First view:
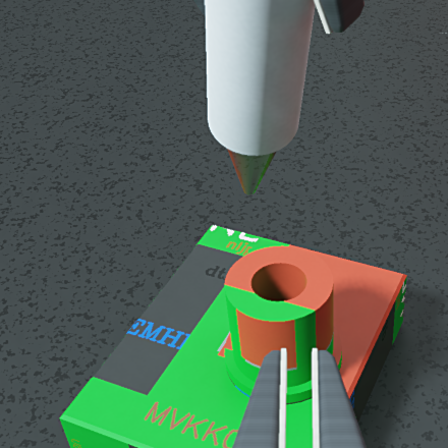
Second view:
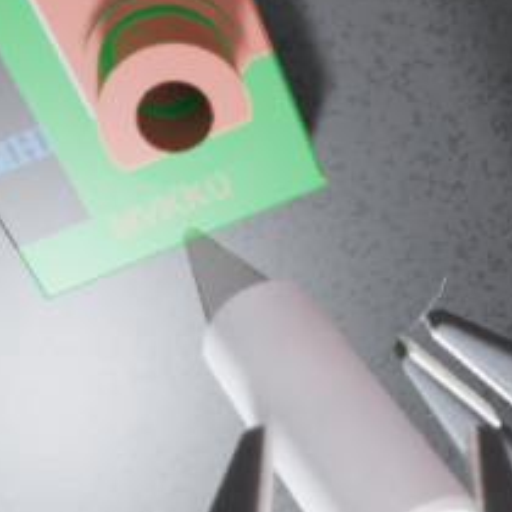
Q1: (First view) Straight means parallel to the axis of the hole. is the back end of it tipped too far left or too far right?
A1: right

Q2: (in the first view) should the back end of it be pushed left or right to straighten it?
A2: left

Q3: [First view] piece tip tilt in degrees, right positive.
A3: -5

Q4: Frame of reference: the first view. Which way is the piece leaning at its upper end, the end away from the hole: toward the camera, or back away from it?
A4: Toward the camera

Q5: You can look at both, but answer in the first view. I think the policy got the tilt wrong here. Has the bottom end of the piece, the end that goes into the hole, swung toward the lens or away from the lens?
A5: away

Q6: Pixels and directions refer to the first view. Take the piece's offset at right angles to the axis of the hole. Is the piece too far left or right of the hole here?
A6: left

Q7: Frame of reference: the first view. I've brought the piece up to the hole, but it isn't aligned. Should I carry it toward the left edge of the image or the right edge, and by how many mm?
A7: The right edge, 4.4 mm

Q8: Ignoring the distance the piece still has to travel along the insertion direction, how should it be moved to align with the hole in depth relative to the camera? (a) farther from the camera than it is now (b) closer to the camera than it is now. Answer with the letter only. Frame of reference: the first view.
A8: a

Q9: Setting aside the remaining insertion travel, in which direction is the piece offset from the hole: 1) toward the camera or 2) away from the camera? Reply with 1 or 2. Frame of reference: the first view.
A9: 1
